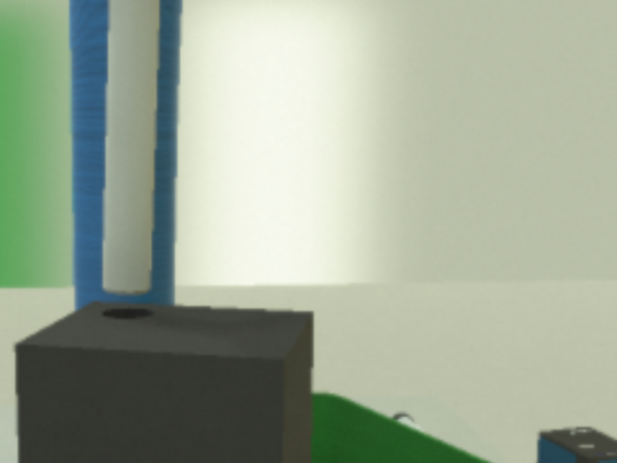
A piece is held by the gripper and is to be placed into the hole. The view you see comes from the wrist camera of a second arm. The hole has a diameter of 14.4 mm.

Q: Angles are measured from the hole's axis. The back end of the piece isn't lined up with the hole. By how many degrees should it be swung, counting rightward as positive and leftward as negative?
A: -2°
